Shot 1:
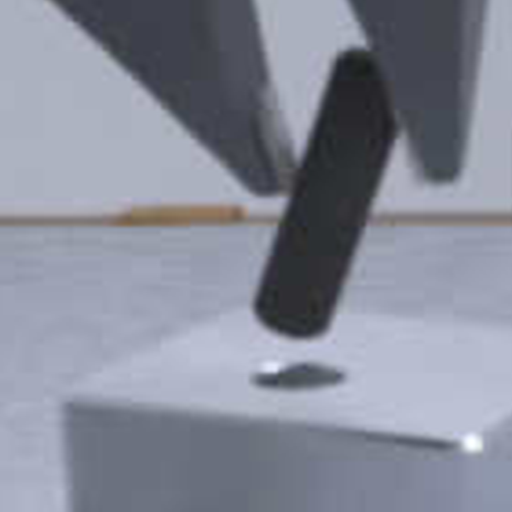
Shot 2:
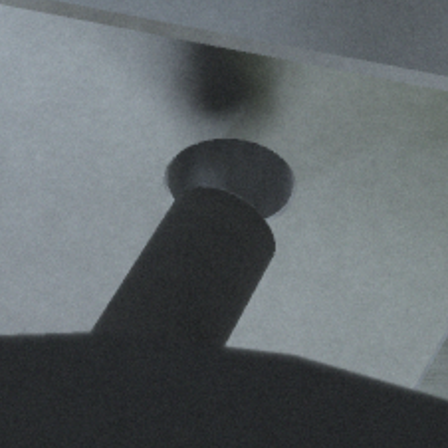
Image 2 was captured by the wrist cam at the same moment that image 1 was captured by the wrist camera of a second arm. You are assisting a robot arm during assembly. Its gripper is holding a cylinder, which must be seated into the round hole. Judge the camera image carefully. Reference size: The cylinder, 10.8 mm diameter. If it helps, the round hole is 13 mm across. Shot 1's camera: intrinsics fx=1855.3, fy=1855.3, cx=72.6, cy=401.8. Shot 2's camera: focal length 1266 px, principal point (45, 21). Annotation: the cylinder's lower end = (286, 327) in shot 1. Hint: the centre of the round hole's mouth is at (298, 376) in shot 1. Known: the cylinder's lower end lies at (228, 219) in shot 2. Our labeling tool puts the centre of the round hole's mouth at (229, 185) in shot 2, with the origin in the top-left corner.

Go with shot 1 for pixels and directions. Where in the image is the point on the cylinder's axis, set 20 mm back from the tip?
(334, 189)

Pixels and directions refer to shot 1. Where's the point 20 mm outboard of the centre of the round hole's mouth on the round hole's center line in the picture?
(292, 232)

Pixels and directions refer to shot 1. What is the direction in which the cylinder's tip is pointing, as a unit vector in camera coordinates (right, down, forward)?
[-0.26, 0.88, 0.41]

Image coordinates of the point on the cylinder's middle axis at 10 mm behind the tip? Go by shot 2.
(185, 292)

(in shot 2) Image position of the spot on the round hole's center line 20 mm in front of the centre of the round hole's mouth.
(221, 344)

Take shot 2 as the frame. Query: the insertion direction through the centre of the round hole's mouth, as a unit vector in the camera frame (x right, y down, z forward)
[0.15, -0.63, 0.76]

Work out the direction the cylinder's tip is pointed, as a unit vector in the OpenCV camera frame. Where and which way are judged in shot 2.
[0.50, -0.58, 0.65]

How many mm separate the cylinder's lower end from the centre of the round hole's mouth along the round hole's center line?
7.8 mm

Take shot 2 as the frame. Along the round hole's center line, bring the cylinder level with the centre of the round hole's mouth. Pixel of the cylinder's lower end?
(231, 161)

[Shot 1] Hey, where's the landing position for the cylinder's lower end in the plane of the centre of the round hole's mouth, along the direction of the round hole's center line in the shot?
(289, 383)

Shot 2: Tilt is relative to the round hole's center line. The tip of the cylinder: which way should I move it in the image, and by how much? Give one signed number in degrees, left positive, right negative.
21°

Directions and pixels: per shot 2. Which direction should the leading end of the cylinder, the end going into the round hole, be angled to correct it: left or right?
left

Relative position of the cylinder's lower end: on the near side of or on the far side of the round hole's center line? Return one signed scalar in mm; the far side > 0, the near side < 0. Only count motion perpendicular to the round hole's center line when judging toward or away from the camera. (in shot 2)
-3.5

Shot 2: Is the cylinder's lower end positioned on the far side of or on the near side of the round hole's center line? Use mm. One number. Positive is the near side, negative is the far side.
3.5

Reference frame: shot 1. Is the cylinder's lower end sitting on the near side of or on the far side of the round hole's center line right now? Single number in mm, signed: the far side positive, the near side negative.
-3.3

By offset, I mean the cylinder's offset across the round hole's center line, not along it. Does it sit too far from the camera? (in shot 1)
No.
